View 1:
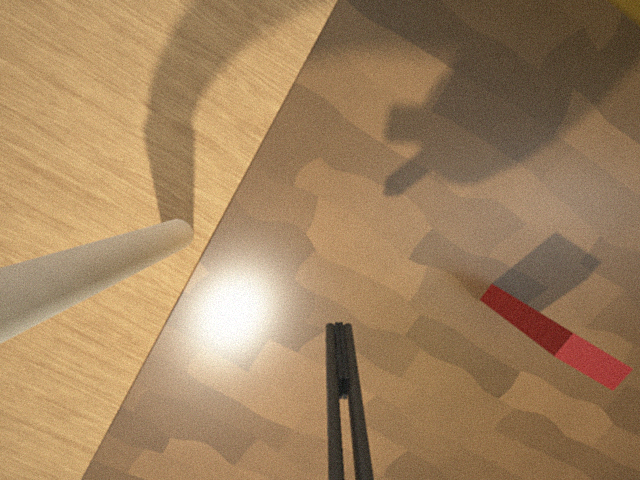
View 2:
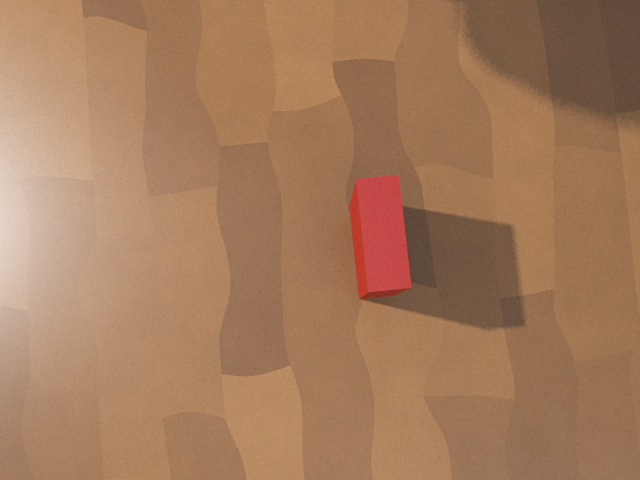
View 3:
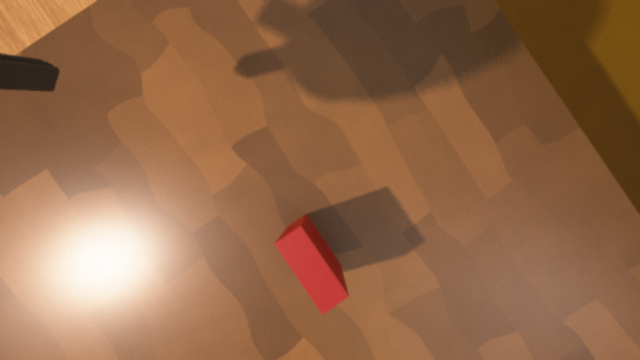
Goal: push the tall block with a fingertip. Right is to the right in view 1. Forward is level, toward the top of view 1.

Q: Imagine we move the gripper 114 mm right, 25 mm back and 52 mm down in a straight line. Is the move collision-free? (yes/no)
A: yes
